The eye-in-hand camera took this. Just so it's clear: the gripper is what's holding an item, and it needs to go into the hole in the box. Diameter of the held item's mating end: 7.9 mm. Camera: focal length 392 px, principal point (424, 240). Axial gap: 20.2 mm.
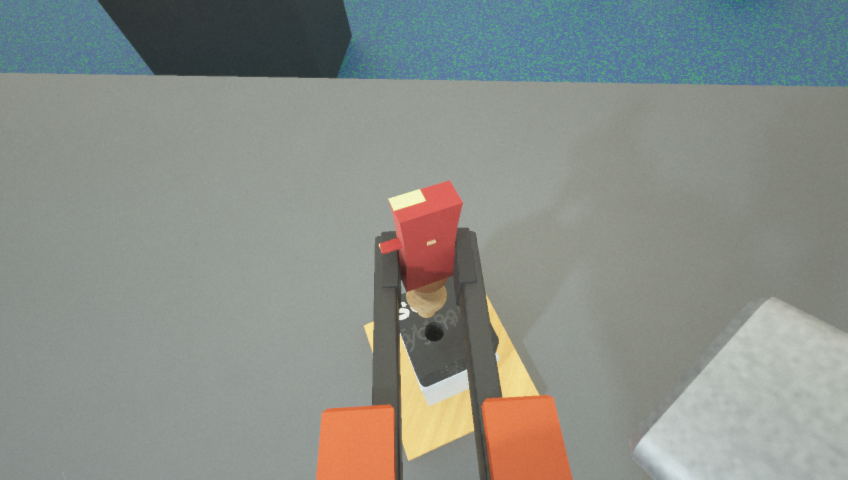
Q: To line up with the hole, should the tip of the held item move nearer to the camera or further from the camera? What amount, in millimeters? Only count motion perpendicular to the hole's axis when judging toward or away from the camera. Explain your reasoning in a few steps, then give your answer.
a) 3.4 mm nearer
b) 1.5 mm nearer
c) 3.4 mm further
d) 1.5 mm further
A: Leading end at (426, 309), hole at (434, 331)
Gap along the axis ≈ 20.2 mm
Pushed straight in, it lands at (429, 325)
Its miss has a component of 7.3 px further from the camera
Scale that way ≈ 2.16 px/mm
Offset = 7.3 / 2.16 = 3.4 mm
So: a
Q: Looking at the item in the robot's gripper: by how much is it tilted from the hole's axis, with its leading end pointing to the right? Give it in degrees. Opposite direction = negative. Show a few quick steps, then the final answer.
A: Leading end at (426, 309)
50 mm back along its center line: (425, 239)
If it were straight, that would be at (414, 249)
The difference has a component of 13.4 px to the right
At about 3.31 px/mm, that's 13.4 / 3.31 = 4.0 mm
Its upper end leans asin(4.0 / 50) = 5° that way, so its leading end points to the left
So: -5
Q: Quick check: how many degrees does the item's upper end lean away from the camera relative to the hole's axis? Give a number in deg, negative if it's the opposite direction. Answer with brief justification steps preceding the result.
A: Leading end at (426, 309)
50 mm back along its center line: (425, 239)
If it were straight, that would be at (414, 249)
The difference has a component of 8.2 px further from the camera
At about 2.86 px/mm, that's 8.2 / 2.86 = 2.9 mm
Its upper end leans asin(2.9 / 50) = 3° that way, so its leading end points nearer to the camera
So: 3
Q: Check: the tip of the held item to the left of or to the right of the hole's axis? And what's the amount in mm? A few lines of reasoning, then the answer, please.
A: Leading end at (426, 309), hole at (434, 331)
Gap along the axis ≈ 20.2 mm
Pushed straight in, it lands at (429, 325)
Its miss has a component of 3.1 px to the left
Scale that way ≈ 2.22 px/mm
Offset = 3.1 / 2.22 = 1.4 mm
So: 1.4 mm left
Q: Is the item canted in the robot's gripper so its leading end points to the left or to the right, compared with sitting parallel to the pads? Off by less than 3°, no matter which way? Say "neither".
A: neither
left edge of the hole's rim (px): (424, 333)
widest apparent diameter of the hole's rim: 20 px
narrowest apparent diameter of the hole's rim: 19 px
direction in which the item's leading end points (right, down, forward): [0.01, 0.57, 0.82]
